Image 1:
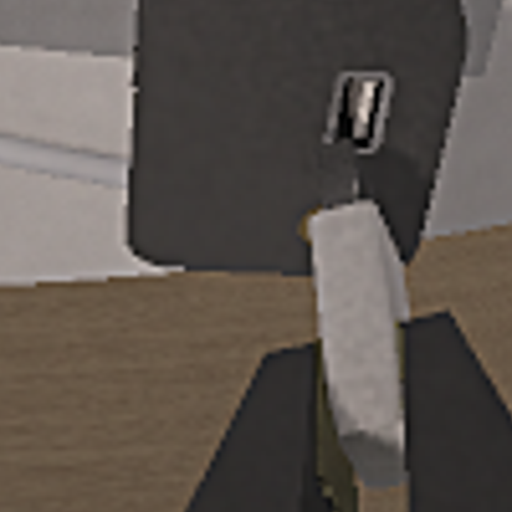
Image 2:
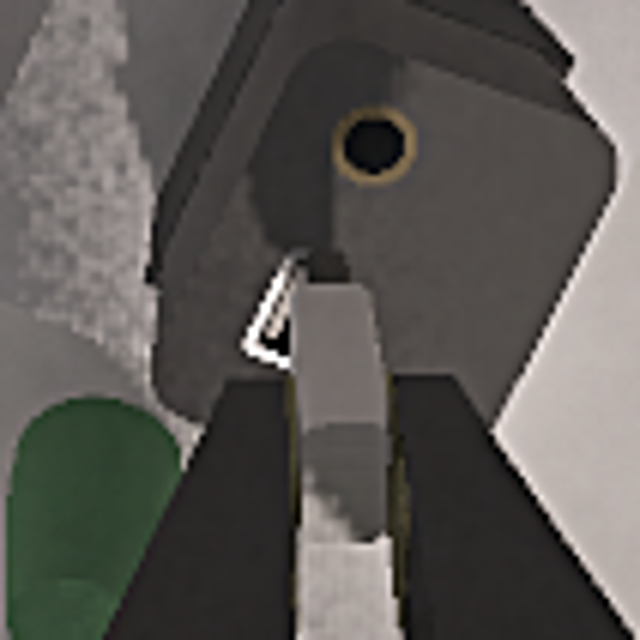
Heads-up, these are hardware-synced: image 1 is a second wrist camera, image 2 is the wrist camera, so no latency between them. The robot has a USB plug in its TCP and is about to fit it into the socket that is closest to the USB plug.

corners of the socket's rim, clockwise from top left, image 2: x=296, y=256, x=337, y=270, x=292, y=359, x=252, y=345
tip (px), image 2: x=325, y=300
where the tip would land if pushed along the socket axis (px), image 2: x=322, y=280
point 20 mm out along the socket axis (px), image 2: x=301, y=379
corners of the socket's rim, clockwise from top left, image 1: x=345, y=77, x=384, y=78, x=370, y=148, x=332, y=146
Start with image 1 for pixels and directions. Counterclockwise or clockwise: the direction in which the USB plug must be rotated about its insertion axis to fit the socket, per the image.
clockwise
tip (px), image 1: x=346, y=171
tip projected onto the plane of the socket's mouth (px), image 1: x=342, y=138
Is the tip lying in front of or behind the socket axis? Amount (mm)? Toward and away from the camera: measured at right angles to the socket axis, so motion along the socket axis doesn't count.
4.1 mm behind
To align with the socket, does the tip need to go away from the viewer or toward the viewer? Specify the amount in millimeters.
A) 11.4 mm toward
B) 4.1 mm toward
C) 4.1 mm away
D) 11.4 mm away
B
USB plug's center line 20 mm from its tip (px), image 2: x=333, y=373
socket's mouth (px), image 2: x=294, y=308
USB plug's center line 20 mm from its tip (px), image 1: x=362, y=290
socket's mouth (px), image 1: x=358, y=113
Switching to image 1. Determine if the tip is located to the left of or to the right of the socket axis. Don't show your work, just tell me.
left
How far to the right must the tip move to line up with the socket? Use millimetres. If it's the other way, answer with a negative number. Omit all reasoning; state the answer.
2.3
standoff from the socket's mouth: 6.3 mm
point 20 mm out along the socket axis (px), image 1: x=373, y=227
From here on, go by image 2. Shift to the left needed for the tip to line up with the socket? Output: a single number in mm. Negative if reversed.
3.4
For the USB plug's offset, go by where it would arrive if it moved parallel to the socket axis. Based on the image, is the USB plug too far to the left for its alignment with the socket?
No
